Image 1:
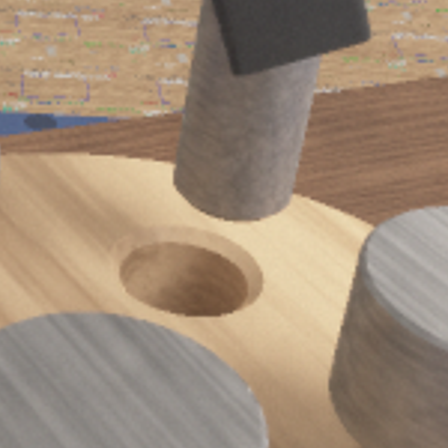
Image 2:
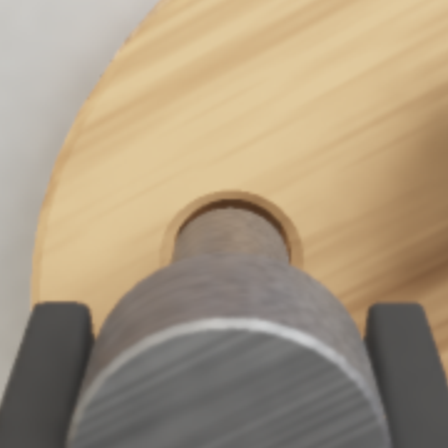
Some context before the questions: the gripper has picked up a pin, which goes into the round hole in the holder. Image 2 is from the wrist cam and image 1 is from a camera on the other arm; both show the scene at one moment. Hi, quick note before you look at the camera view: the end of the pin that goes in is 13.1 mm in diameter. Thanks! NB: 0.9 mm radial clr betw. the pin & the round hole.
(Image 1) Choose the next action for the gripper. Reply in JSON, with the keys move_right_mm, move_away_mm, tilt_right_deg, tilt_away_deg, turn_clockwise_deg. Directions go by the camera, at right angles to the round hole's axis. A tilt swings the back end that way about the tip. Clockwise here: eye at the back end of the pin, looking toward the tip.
{"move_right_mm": -3.4, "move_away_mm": -1.0, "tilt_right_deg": 0, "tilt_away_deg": 0, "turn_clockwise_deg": 0}
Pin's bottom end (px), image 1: (230, 195)
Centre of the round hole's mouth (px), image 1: (185, 268)
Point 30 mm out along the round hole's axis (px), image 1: (226, 33)
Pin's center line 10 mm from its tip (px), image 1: (244, 117)
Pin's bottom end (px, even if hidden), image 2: (229, 260)
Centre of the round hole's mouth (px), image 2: (231, 260)
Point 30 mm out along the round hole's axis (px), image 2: (232, 365)
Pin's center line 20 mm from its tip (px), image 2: (229, 331)
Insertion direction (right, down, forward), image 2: [-0.04, -0.39, 0.92]
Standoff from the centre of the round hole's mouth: 10 mm
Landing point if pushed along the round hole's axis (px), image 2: (229, 232)
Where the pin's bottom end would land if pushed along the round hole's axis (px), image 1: (216, 269)

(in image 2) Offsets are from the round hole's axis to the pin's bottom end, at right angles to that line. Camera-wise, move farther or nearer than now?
Farther
